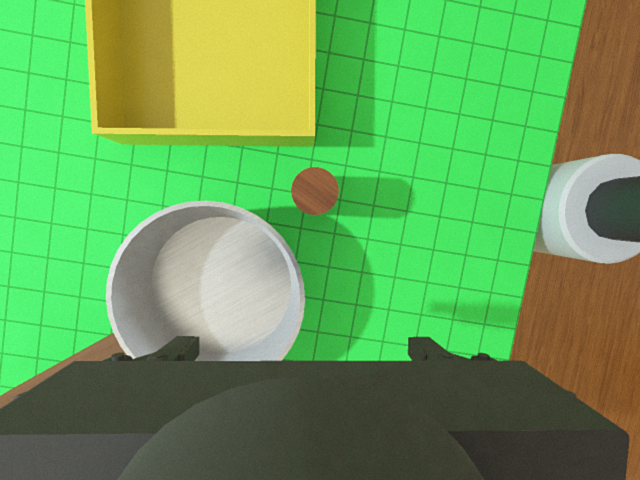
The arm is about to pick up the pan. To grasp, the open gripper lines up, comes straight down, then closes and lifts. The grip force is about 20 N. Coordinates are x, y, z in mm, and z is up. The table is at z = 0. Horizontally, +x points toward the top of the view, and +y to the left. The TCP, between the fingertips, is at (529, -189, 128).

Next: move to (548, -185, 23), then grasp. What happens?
It swings in the fingers, since they grip too far from its center of mass.

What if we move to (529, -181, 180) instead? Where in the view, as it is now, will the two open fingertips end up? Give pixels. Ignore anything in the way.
(126, 407) and (429, 405)

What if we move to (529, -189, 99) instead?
(215, 325) and (392, 326)

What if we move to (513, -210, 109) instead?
(250, 360) and (434, 360)

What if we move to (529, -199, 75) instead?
(242, 312) and (399, 313)

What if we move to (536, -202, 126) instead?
(229, 329) and (433, 330)

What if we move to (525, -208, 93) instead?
(252, 328) and (423, 328)

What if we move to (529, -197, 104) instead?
(228, 327) and (409, 328)
